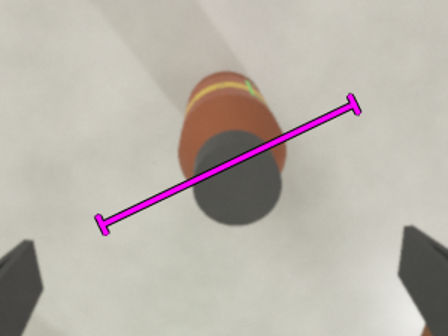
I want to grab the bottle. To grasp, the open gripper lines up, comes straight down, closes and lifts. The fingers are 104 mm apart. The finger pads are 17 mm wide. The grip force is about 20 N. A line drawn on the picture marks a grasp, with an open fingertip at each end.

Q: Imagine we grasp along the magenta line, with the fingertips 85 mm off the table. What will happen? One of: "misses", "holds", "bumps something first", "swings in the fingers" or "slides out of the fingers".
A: holds
